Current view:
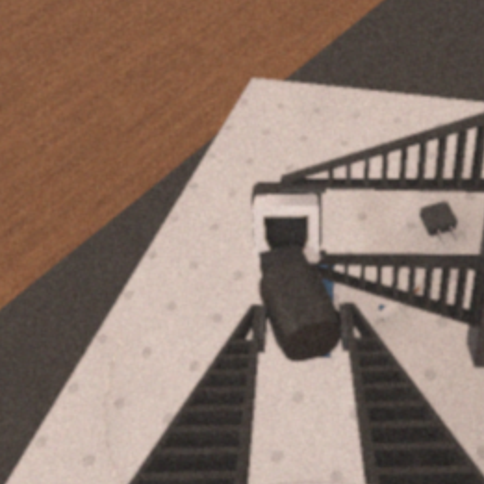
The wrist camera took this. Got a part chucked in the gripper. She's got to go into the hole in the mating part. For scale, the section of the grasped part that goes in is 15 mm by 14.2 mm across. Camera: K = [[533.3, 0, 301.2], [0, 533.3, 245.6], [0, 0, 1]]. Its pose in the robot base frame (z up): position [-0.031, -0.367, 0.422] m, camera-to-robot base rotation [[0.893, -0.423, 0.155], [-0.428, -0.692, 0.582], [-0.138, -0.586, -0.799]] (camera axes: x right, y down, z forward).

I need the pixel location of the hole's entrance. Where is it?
(286, 235)

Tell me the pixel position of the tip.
(279, 262)

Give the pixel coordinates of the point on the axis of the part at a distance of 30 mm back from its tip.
(305, 323)

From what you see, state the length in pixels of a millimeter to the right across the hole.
2.7

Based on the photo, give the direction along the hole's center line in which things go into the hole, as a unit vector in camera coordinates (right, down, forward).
[-0.01, -0.45, 0.89]

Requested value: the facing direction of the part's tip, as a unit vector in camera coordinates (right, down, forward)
[-0.30, -0.63, 0.72]

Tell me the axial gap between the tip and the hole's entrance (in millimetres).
10 mm

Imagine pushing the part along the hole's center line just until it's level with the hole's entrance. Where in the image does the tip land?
(280, 250)

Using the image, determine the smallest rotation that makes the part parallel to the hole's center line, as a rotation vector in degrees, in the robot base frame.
[-18, 0, -13]

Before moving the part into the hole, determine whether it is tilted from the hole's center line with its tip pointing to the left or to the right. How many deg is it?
left, 18 degrees

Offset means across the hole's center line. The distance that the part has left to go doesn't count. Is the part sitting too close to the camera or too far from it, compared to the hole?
Too far

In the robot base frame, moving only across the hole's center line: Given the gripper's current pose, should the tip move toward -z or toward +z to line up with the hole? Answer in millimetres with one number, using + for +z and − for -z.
5

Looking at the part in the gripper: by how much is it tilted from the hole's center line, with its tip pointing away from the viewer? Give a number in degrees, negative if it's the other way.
-13

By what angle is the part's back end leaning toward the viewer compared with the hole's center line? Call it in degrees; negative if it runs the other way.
-13

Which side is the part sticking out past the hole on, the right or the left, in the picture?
left

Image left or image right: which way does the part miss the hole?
Image left

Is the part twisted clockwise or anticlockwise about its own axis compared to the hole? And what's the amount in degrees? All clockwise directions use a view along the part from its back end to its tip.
0 degrees

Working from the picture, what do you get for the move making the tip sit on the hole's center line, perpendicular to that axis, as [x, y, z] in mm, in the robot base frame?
[4.1, 1.1, 5.1]

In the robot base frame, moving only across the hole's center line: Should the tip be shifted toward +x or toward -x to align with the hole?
+x

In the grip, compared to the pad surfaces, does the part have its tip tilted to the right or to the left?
left
